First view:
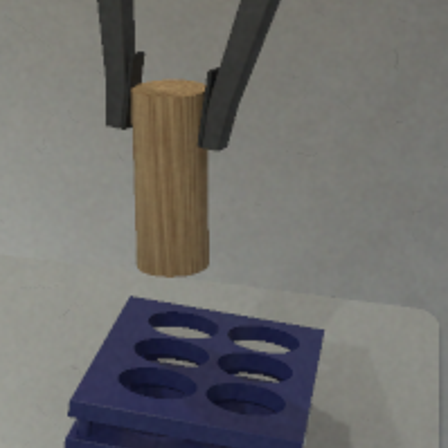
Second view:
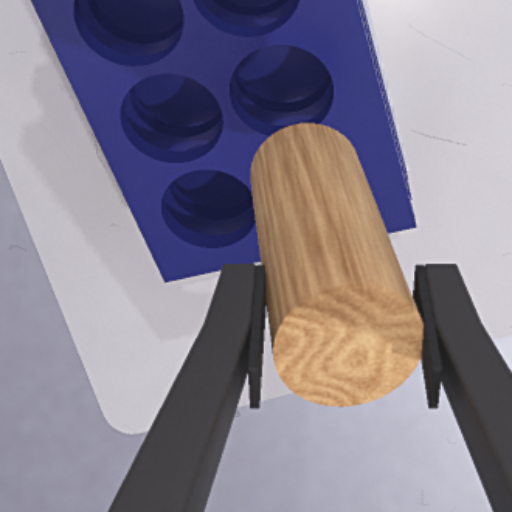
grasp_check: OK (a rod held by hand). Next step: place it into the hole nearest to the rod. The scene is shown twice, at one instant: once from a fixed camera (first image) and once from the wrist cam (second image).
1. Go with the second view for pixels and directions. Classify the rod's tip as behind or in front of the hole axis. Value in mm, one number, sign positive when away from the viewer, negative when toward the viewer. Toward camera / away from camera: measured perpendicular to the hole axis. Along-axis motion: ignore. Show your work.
The second view: tip at (305, 173), hole at (281, 92)
The first view: tip at (172, 264), hole at (171, 352)
Let g be the gap along the axis, d the offset away from the second view's camera, and s the offset to the right in the second view
s ≈ 7.0 mm
In the second view it looks 19.5 mm out along the axis: 0.46 g + 0.89 d - 0.03 s = 19.5
In the first view it looks 32.8 mm out along the axis: 0.93 g + 0.33 d + 0.15 s = 32.8
Solving: g = 32.2 mm, d = 5.5 mm
Answer: +5.5
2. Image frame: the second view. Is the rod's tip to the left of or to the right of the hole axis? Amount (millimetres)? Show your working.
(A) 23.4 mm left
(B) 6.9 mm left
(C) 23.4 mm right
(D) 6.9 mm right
Tip at (305, 173), hole at (281, 92)
Gap along the axis ≈ 32.2 mm
Pushed straight in, it lands at (306, 110)
Its miss has a component of 25.0 px to the right
Scale that way ≈ 3.6 px/mm
Offset = 25.0 / 3.6 = 6.9 mm
Answer: D
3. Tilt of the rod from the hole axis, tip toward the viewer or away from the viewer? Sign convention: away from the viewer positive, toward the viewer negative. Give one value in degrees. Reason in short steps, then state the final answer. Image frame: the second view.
If it were straight, the rod would be seen about 33° from end-on
It's seen about 28° from end-on
Its back end leans 33 - 28 = 5° toward the viewer, so its tip points away from the viewer
Answer: +5
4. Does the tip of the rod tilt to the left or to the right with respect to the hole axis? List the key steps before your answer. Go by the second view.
Tip at (305, 173)
50 mm back along its center line: (335, 292)
If it were straight, that would be at (303, 312)
The difference has a component of 31.0 px to the right
At about 5.13 px/mm, that's 31.0 / 5.13 = 6.0 mm
Its back end leans asin(6.0 / 50) = 7° that way, so its tip points to the left
Answer: left
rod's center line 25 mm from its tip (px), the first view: (171, 200)
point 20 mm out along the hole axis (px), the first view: (178, 303)
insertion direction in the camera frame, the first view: [-0.11, 0.89, 0.43]
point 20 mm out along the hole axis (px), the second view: (279, 128)
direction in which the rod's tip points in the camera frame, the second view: [-0.12, -0.43, 0.90]
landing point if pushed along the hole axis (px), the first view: (161, 343)
